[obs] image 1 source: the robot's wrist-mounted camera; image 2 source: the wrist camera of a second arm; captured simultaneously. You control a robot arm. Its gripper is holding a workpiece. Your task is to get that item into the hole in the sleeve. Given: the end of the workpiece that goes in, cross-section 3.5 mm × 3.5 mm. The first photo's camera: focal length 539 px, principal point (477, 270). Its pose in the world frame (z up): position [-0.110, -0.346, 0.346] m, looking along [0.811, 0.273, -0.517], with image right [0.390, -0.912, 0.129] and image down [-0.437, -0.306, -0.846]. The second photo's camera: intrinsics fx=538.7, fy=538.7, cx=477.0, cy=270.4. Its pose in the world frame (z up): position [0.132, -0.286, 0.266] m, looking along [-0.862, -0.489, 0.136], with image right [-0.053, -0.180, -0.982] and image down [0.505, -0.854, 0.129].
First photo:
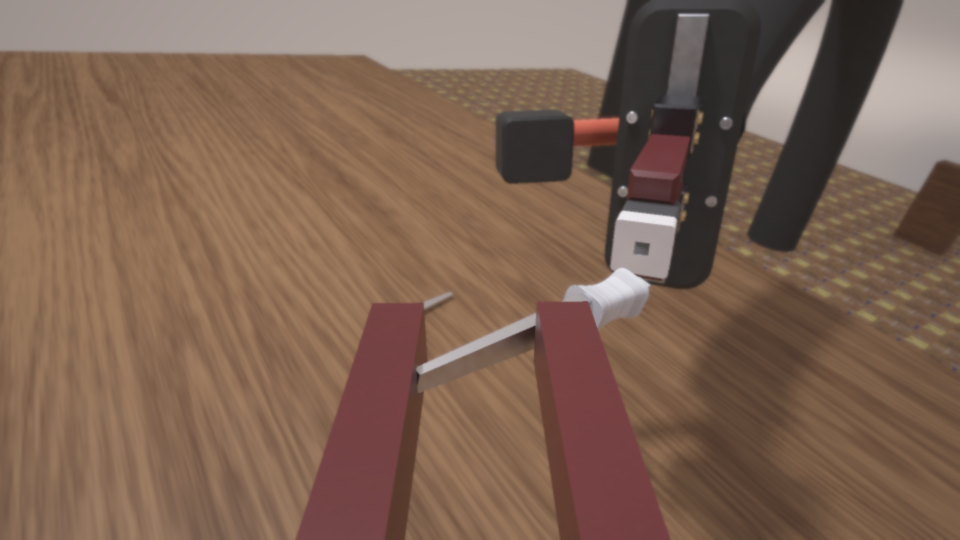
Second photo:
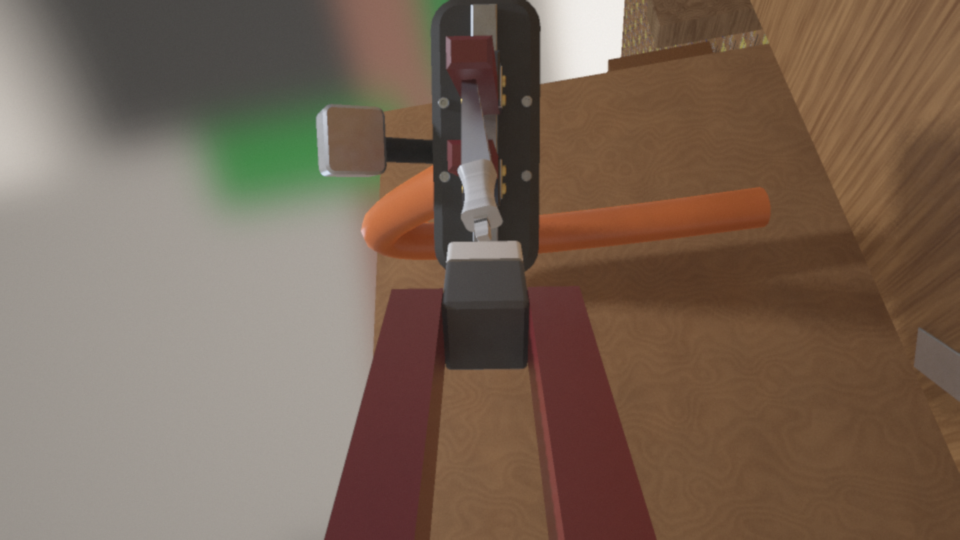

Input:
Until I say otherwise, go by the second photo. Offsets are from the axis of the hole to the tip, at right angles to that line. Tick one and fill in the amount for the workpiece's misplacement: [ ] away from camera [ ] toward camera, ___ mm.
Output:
Away from camera, 3.3 mm
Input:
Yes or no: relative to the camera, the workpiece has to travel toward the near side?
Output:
Yes
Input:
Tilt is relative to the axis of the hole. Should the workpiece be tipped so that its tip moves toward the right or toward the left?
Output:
Its tip should move toward the left.
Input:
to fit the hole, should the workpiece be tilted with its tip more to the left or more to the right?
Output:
left
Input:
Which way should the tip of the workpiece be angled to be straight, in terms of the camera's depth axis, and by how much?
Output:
Toward the camera, 27°
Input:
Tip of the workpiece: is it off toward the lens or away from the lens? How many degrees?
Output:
Away from the lens, 27°
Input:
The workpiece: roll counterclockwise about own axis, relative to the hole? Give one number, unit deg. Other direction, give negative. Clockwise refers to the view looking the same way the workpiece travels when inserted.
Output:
-16
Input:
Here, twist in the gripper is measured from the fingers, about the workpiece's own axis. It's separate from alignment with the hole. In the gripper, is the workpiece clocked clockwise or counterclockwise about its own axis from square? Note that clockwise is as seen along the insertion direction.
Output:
clockwise
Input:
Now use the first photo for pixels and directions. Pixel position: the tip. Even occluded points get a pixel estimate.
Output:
(643, 286)
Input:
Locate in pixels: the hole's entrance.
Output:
(641, 249)
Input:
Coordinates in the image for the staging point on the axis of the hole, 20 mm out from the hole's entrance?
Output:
(630, 278)
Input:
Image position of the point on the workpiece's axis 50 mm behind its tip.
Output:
(483, 352)
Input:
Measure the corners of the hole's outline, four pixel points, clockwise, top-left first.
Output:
(634, 241), (650, 243), (648, 256), (633, 254)
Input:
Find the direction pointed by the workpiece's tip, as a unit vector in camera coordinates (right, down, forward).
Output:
[0.76, -0.22, 0.61]
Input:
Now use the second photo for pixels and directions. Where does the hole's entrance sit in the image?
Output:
(484, 273)
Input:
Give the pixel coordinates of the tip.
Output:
(483, 238)
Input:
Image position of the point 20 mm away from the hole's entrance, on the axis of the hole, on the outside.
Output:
(484, 233)
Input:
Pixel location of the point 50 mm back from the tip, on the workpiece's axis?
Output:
(471, 109)
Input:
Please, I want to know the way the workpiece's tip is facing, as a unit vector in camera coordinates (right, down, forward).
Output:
[0.07, 0.83, -0.55]
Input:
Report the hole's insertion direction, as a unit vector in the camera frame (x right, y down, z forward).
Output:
[0.00, 0.50, -0.87]
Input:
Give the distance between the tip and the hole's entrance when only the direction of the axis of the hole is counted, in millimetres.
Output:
23.5 mm
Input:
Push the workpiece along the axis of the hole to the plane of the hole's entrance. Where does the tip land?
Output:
(484, 285)
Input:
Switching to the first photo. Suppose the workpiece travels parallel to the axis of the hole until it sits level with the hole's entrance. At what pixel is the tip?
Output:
(653, 250)
